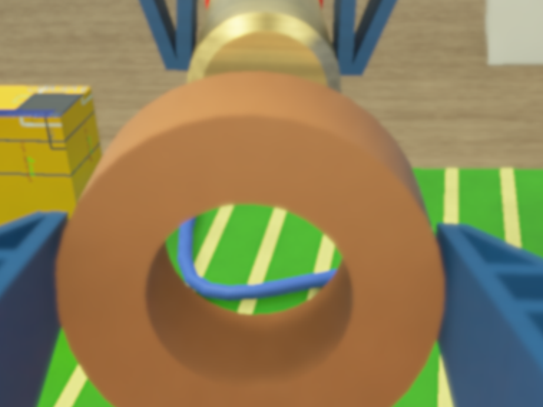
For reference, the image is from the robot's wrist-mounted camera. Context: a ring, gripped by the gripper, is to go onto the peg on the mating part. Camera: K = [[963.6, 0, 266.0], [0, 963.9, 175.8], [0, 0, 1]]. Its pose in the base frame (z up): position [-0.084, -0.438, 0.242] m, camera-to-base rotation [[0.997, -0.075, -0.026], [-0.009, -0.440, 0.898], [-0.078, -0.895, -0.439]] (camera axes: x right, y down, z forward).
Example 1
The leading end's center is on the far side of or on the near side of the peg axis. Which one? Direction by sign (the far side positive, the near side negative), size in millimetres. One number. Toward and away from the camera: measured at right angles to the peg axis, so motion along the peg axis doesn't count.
18
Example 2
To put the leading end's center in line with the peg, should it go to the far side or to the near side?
near side
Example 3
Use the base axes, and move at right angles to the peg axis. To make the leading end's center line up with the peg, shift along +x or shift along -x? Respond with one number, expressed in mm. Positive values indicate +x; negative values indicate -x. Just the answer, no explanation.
3
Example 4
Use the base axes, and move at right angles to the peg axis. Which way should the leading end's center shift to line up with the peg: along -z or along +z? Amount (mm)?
18 mm +z
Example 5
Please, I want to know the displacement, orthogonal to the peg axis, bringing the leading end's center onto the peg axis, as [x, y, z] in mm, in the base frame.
[2.6, 1.7, 17.8]
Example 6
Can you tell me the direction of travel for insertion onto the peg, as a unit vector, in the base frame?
[0.00, 1.00, -0.10]
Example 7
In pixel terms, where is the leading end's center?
(255, 234)
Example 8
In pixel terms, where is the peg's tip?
(264, 93)
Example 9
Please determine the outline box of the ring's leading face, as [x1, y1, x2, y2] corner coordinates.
[87, 71, 425, 378]
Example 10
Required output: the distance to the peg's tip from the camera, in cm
13.0 cm
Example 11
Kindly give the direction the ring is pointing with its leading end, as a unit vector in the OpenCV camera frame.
[0.03, -0.37, 0.93]
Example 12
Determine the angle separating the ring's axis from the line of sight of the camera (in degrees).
25
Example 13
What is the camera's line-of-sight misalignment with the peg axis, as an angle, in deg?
16
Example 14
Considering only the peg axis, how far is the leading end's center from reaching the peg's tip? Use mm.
6 mm
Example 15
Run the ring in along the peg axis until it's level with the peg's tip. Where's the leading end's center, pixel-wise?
(255, 217)
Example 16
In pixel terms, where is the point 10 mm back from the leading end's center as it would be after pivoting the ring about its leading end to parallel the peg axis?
(254, 267)
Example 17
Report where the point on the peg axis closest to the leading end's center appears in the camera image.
(264, 106)
